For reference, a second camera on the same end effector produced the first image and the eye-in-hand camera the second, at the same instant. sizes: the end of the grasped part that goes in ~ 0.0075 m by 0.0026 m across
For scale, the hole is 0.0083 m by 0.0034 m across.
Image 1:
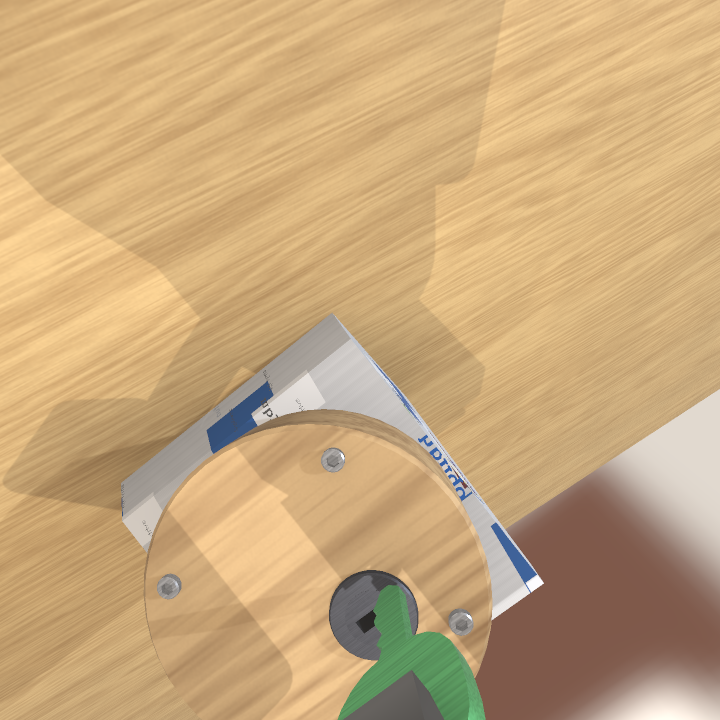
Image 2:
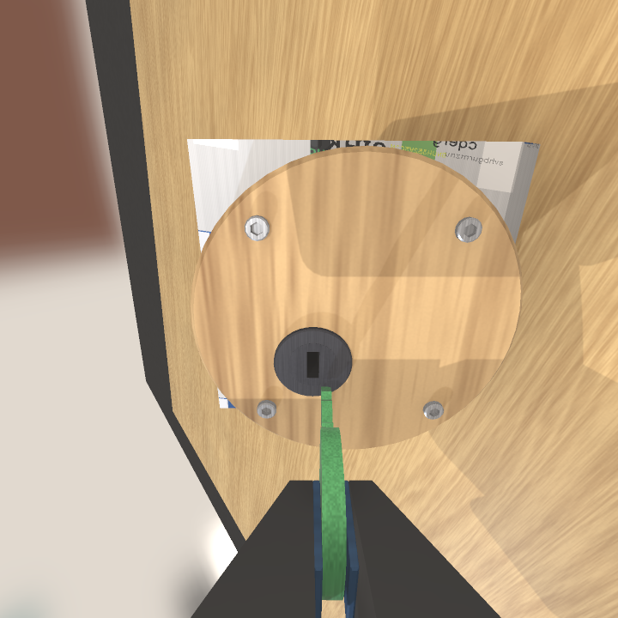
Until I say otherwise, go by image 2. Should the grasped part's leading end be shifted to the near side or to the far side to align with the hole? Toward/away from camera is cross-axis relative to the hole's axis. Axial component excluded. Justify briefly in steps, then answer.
Image 2: tip at [325, 390], hole at [313, 365]
Image 1: tip at [387, 592], hole at [373, 618]
Let g be the gap along the axis, d the offset away from image 2's camera, and s the offset to the right in image 2
s ≈ 3.1 mm
In image 2 it looks 6.9 mm out along the axis: 0.54 g + 0.84 d - 0.03 s = 6.9
In image 1 it looks -5.2 mm out along the axis: 0.58 g - 0.56 d - 0.58 s = -5.2
Solving: g = 1.3 mm, d = 7.5 mm
Answer: near side
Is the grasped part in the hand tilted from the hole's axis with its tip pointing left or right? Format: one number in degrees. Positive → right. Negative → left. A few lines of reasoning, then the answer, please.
Tip at [325, 390]
30 mm back along its center line: [329, 491]
If it were straight, that would be at [332, 485]
The difference has a component of 3.6 px left
At about 5.14 px/mm, that's 3.6 / 5.14 = 0.7 mm
Its back end leans asin(0.7 / 30) = 1° that way, so its tip points right
Answer: 1
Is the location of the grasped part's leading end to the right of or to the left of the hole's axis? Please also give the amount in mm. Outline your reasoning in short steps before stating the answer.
Tip at [325, 390], hole at [313, 365]
Gap along the axis ≈ 1.4 mm
Pushed straight in, it lands at [325, 387]
Its miss has a component of 11.4 px right
Scale that way ≈ 3.62 px/mm
Offset = 11.4 / 3.62 = 3.1 mm
Answer: right, 3.1 mm
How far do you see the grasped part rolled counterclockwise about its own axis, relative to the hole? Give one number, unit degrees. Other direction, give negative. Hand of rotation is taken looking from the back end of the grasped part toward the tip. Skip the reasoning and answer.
0
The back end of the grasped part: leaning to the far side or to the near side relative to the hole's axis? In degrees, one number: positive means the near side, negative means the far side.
-3
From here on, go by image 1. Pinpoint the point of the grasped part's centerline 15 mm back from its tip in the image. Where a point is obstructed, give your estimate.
[392, 639]
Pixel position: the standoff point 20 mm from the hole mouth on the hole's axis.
[370, 693]
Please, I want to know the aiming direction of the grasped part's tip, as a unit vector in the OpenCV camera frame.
[0.01, -0.02, 1.00]
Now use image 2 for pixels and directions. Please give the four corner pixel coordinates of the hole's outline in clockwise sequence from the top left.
[306, 351], [319, 351], [318, 377], [306, 377]
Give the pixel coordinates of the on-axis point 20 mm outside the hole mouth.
[314, 415]
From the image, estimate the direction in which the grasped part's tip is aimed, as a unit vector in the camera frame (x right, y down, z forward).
[0.02, -0.44, 0.90]
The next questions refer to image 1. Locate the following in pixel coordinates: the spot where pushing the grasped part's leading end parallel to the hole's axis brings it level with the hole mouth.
[387, 588]
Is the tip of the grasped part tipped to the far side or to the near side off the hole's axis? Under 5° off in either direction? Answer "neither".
neither
